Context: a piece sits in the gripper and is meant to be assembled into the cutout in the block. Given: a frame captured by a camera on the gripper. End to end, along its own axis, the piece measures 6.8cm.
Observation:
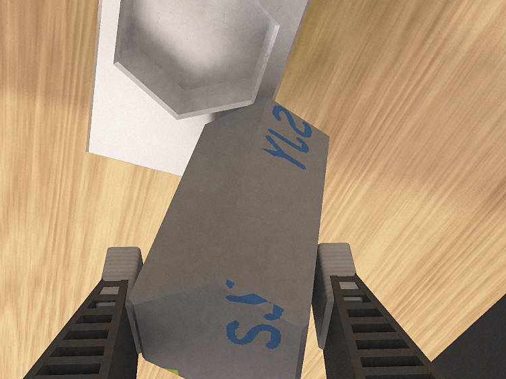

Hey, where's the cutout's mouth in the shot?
(193, 45)
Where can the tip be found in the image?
(265, 158)
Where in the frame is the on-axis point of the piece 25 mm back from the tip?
(251, 211)
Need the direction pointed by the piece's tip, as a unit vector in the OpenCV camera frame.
[0.18, -0.69, 0.70]
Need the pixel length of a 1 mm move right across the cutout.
3.9
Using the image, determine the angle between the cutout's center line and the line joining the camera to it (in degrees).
24°
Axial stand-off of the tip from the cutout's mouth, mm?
4.5 mm
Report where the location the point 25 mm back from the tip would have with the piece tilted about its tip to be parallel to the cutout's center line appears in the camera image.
(264, 213)
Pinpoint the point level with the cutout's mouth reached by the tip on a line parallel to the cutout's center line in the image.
(265, 149)
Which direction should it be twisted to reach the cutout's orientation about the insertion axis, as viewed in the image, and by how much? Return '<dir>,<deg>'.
clockwise,16
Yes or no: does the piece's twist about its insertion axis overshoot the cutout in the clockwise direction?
No
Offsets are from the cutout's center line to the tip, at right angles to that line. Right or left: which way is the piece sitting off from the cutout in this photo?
right
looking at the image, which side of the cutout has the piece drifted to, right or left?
right
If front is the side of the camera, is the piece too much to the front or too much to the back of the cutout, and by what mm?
Too much to the back, 28.6 mm.
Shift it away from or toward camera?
Toward
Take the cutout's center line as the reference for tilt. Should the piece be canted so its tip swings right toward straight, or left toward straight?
Left
